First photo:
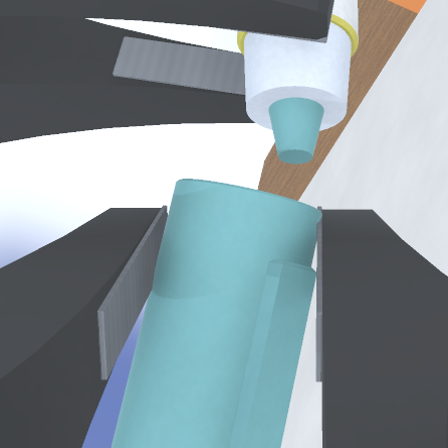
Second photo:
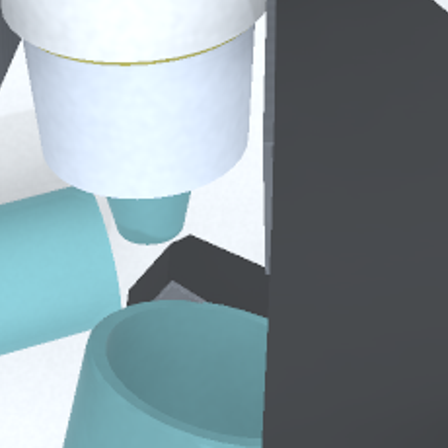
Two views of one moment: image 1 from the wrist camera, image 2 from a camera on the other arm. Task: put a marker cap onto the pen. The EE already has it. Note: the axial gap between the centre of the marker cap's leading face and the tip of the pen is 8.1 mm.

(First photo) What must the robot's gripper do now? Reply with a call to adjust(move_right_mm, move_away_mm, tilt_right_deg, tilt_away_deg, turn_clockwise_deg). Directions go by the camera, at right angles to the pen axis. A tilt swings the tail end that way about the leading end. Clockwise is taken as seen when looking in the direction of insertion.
adjust(6.0, 4.7, 11, -15, 0)
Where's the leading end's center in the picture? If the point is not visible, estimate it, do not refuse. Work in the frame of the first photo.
(249, 197)
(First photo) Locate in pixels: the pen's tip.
(295, 156)
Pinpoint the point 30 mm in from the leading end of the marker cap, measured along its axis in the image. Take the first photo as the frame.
(195, 435)
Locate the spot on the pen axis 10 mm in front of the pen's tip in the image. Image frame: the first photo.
(294, 224)
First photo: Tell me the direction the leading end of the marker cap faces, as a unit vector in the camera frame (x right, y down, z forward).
[0.21, -0.96, 0.18]
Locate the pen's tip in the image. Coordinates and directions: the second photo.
(150, 224)
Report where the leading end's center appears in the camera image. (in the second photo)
(222, 368)
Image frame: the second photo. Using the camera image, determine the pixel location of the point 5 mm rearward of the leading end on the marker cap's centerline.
(206, 431)
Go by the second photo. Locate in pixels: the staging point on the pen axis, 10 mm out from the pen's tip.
(157, 336)
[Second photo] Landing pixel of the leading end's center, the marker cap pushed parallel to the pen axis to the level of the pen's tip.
(218, 274)
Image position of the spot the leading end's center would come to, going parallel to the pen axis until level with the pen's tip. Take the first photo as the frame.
(252, 140)
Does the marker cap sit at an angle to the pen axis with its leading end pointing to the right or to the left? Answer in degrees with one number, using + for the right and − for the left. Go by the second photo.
15
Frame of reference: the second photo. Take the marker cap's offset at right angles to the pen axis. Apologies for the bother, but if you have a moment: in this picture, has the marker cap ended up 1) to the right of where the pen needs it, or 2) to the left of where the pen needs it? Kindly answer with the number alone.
1
